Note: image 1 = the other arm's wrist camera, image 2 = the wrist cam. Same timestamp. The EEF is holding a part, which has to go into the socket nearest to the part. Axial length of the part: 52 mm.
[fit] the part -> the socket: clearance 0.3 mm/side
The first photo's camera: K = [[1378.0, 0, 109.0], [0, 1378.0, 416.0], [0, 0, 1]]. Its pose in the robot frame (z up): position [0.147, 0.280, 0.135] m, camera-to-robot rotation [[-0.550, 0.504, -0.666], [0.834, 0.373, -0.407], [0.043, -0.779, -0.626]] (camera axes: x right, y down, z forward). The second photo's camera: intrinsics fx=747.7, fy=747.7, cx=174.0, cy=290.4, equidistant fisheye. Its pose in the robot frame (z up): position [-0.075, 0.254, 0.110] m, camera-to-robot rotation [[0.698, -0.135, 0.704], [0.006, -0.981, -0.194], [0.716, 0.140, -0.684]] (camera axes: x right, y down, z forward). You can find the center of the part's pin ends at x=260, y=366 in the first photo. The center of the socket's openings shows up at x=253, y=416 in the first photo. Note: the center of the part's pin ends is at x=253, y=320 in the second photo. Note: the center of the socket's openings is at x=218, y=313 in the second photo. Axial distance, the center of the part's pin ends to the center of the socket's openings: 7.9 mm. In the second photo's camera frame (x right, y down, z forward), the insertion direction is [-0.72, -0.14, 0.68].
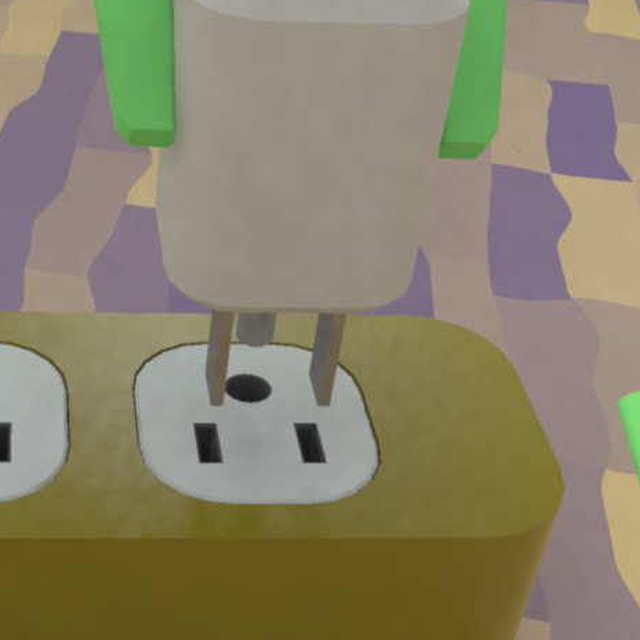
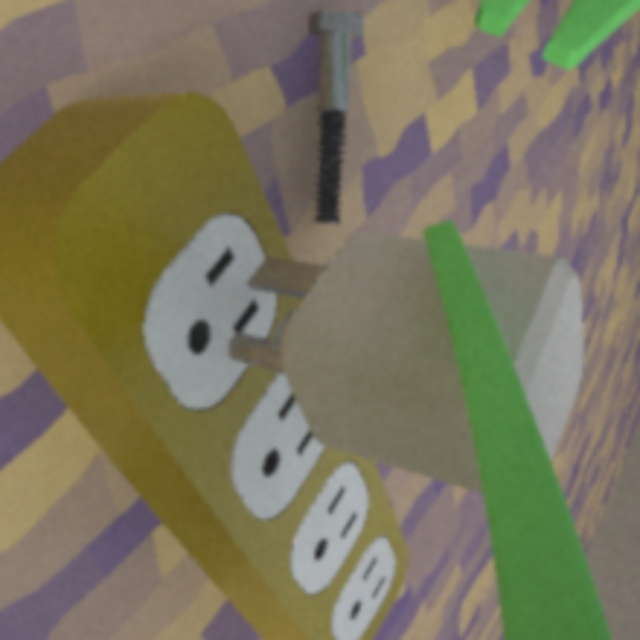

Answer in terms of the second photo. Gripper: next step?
It's lined up and straight, so slide it straight in.
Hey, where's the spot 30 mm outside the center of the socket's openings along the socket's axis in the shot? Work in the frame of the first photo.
x=282, y=209
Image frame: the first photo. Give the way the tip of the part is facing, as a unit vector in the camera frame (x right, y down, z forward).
[-0.04, 0.78, 0.62]
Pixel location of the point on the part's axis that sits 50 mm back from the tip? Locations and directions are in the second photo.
x=544, y=381
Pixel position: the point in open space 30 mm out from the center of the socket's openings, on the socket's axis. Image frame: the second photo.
x=368, y=344
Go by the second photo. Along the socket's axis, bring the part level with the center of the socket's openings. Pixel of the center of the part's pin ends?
x=218, y=313
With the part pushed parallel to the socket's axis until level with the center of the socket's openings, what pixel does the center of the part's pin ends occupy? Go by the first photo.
x=253, y=416
